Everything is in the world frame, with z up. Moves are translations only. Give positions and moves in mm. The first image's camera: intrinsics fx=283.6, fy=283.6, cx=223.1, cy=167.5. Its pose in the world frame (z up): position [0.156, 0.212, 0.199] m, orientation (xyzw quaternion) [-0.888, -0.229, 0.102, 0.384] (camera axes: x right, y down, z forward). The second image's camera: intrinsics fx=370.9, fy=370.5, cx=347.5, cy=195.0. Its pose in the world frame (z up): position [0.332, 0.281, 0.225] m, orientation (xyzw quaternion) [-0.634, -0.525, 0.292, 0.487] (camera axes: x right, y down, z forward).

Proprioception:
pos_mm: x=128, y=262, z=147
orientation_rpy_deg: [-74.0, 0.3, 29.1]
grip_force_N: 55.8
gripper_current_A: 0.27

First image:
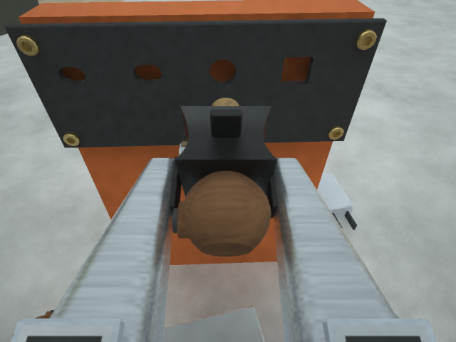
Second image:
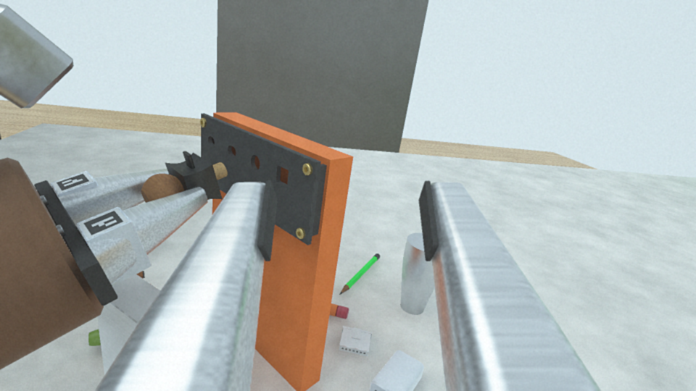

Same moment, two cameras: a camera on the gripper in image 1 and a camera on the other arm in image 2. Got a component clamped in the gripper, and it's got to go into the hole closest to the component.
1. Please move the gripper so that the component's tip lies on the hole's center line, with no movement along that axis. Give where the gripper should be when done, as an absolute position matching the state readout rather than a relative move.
x=128, y=262, z=148

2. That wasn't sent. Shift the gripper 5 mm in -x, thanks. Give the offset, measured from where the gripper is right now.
x=-5, y=0, z=0
